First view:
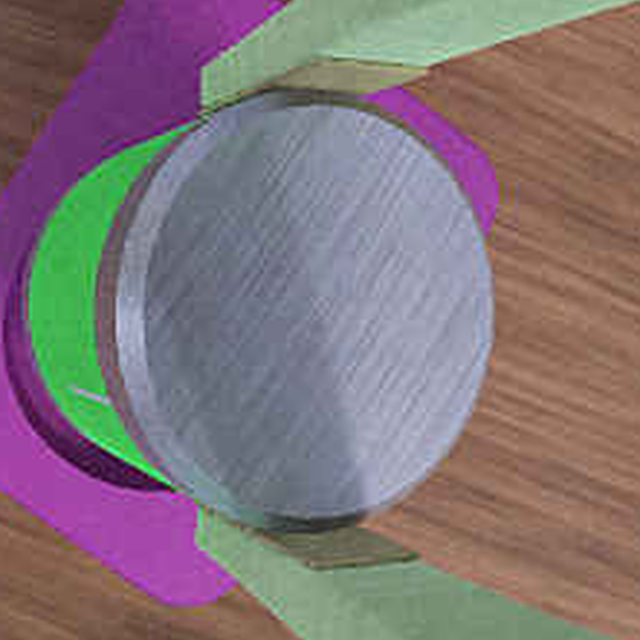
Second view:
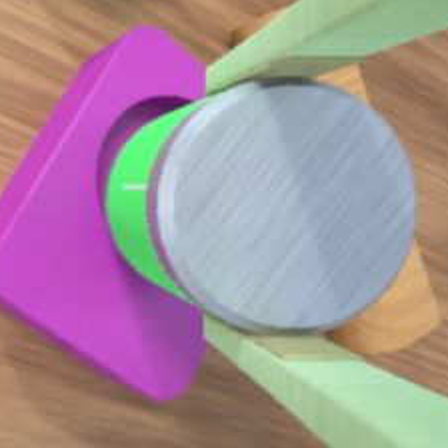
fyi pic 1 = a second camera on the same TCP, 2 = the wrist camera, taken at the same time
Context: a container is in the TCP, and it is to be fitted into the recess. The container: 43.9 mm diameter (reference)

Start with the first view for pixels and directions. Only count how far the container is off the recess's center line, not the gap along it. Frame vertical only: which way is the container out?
Toward the top
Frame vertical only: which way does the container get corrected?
Toward the bottom
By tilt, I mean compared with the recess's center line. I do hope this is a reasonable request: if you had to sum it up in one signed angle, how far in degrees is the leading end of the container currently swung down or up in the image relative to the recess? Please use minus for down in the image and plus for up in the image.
-5°
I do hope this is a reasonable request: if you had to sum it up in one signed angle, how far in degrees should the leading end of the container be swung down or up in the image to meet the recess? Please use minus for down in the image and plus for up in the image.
+5°
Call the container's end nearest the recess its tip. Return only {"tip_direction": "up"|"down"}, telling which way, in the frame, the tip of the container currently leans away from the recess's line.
{"tip_direction": "down"}
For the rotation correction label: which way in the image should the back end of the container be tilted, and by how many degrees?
Left, 18°
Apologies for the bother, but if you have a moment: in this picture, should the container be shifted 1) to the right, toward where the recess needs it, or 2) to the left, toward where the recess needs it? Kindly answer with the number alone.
2
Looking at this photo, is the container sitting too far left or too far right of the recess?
It's sitting too far right.
